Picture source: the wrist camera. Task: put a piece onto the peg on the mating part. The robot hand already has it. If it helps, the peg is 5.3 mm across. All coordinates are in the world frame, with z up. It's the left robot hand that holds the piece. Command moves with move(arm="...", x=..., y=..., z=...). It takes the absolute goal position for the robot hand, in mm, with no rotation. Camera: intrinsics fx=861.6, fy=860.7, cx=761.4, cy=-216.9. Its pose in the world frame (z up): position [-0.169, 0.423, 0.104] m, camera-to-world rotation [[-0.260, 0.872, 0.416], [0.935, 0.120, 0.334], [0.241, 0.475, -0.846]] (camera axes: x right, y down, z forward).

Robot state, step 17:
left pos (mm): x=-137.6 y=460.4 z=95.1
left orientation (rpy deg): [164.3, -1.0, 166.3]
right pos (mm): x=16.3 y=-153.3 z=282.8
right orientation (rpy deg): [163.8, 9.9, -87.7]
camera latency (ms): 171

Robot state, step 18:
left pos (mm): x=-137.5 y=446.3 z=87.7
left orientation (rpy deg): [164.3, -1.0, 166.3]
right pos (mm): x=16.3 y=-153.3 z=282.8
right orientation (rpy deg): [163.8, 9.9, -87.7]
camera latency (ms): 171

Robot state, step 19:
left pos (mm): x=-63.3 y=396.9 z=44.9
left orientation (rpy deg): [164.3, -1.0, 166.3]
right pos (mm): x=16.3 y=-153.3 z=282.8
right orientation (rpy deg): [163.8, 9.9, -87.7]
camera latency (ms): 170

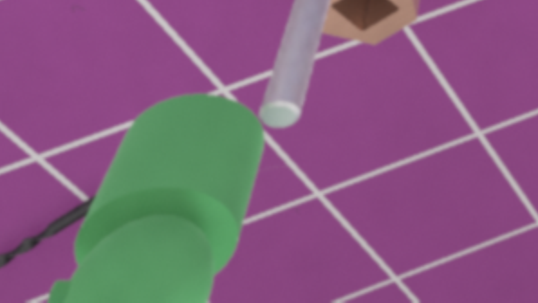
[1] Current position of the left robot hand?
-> x=-63.3 y=396.9 z=44.9

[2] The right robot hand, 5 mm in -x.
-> move(arm="right", x=11.3, y=-153.3, z=282.8)
